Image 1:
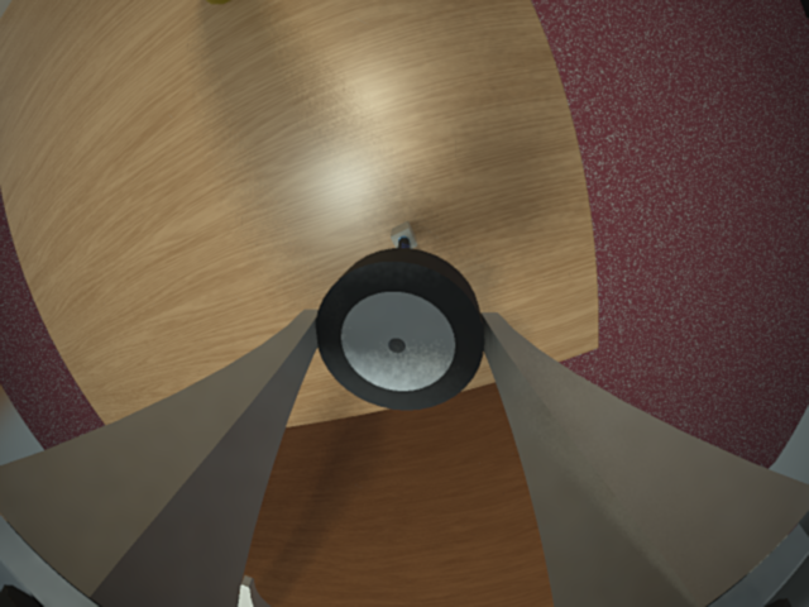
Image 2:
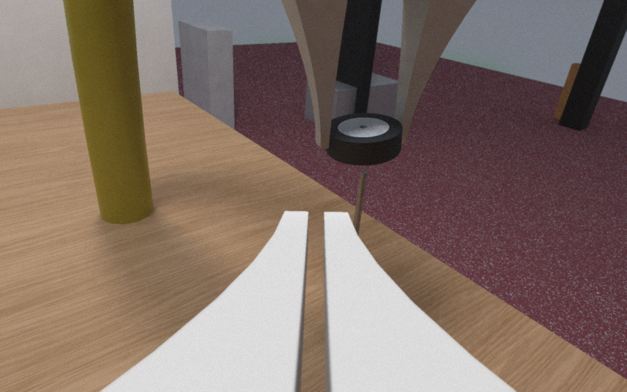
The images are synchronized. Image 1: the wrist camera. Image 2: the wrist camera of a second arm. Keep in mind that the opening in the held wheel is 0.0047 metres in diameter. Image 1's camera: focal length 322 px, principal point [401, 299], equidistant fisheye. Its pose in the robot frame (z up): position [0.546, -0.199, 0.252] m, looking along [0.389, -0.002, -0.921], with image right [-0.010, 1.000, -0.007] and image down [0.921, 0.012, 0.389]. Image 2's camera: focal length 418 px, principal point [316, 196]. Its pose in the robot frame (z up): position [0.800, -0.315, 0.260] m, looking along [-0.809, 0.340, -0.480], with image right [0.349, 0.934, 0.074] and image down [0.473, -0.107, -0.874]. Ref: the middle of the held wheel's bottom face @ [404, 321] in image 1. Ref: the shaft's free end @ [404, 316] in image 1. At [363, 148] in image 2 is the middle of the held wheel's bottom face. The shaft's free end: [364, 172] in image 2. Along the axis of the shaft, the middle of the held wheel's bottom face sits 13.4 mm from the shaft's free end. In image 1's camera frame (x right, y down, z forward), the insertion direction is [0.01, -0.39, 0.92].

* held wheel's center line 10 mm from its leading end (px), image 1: [399, 337]
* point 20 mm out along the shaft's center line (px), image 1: [404, 346]
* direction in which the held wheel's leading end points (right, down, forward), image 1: [0.14, -0.39, 0.91]
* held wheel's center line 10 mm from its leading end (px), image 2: [363, 133]
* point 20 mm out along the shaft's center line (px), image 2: [368, 141]
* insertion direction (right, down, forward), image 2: [-0.07, 0.87, 0.48]
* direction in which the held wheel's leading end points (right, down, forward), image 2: [0.05, 0.85, 0.53]
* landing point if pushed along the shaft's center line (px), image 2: [360, 168]
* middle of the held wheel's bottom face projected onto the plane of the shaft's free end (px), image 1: [404, 303]
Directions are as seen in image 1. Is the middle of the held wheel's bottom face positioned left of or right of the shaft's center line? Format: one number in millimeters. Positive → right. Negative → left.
0.0
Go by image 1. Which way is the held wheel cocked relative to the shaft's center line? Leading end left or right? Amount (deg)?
right, 8 degrees
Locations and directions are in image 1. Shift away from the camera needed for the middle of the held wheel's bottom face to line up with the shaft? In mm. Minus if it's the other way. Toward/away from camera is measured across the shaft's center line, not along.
4.9
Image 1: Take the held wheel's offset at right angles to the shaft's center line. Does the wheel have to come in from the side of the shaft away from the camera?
No
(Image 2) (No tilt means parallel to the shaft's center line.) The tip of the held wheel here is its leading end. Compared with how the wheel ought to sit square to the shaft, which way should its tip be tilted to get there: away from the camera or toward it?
Toward it
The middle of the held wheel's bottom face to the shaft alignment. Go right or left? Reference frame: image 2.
right
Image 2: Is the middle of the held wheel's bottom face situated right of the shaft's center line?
no
